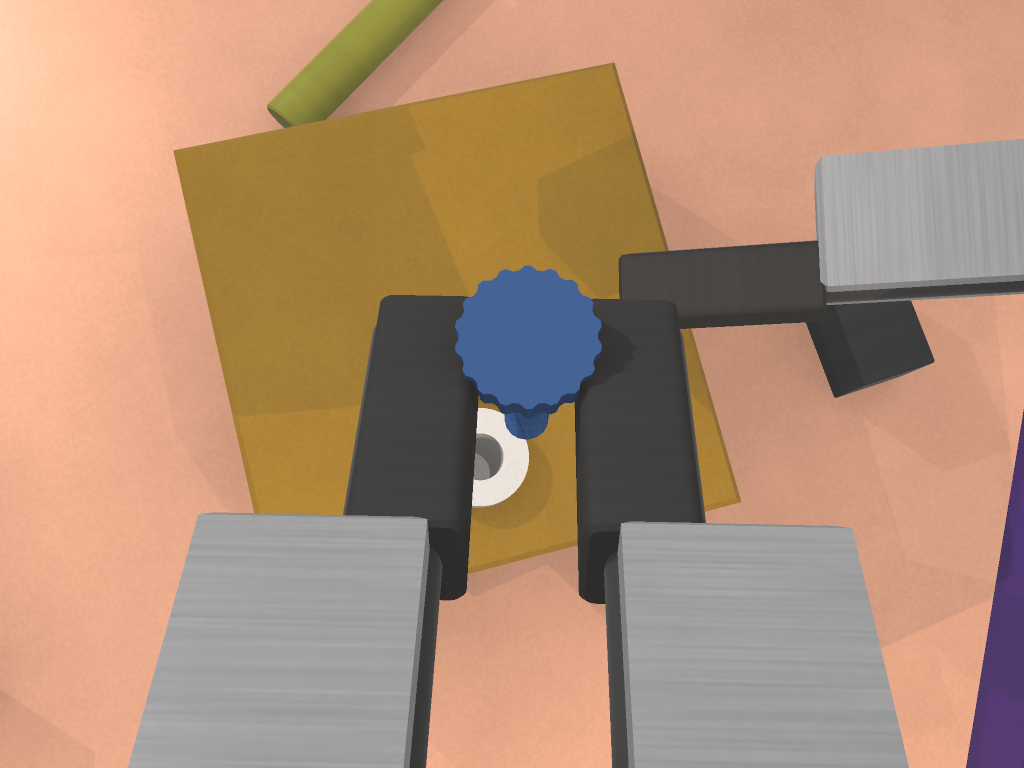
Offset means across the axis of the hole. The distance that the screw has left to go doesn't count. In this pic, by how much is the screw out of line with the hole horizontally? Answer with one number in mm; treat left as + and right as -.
-3.8 mm

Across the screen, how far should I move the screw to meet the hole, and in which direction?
3.8 mm to the left

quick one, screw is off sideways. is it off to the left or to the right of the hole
to the right

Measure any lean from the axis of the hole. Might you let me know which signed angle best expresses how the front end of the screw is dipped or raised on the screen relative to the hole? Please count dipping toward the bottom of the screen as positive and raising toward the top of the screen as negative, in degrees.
+2.6°

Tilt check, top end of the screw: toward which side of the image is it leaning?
Left

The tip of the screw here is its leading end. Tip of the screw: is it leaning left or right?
Right.

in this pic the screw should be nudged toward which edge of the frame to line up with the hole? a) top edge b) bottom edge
b

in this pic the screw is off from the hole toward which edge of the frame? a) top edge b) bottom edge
a
